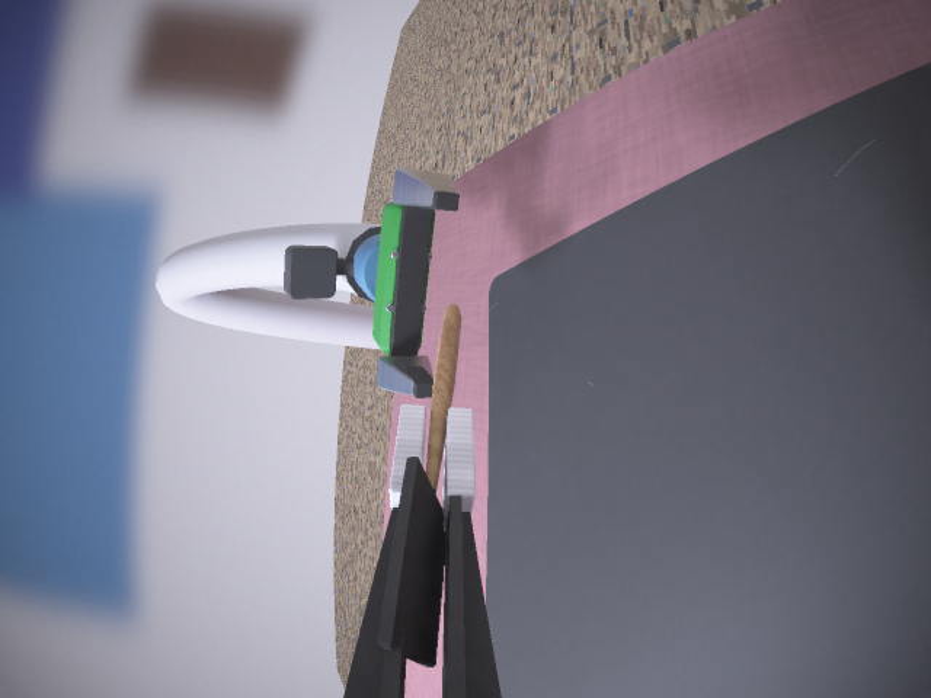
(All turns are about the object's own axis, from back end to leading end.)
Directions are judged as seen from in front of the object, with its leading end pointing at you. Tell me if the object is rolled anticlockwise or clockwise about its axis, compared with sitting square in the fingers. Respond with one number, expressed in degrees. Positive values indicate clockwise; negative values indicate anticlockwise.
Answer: 16
